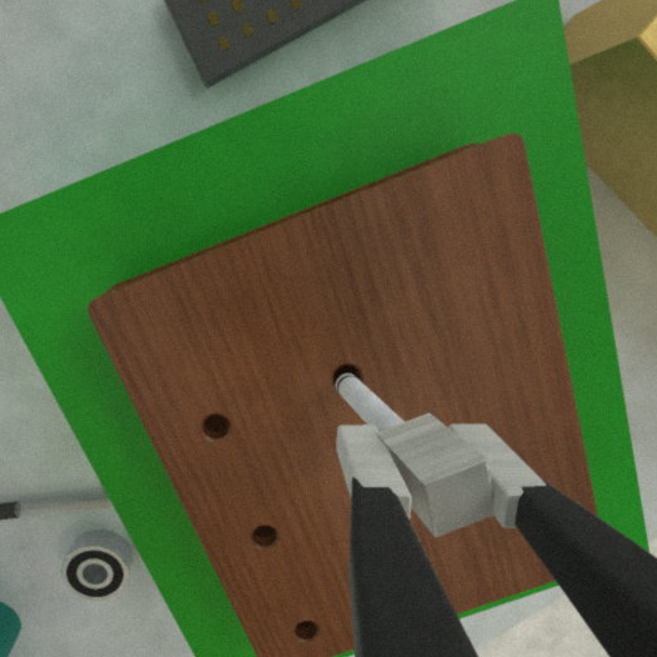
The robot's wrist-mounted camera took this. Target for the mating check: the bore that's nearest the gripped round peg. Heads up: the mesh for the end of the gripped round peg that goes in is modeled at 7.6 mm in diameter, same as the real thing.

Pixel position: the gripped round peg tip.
(346, 384)

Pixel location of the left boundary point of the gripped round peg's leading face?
(335, 384)

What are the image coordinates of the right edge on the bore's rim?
(360, 378)

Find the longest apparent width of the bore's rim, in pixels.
28 px

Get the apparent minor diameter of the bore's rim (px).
25 px

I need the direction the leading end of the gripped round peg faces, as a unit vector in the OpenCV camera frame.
[-0.15, -0.29, 0.95]

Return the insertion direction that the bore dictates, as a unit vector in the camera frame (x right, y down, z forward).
[-0.05, -0.30, 0.95]

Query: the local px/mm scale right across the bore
2.9

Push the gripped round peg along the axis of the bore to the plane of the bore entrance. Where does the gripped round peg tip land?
(345, 382)

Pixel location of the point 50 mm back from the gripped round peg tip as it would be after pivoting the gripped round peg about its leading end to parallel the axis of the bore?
(393, 452)

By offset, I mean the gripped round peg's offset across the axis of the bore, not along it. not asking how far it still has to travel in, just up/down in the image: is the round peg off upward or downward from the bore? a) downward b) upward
a

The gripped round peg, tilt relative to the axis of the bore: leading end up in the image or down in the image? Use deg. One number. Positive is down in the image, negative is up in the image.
0

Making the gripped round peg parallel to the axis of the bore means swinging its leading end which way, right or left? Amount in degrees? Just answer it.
Right, 5°

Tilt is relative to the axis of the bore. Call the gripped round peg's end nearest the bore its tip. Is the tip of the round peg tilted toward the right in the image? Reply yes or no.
no
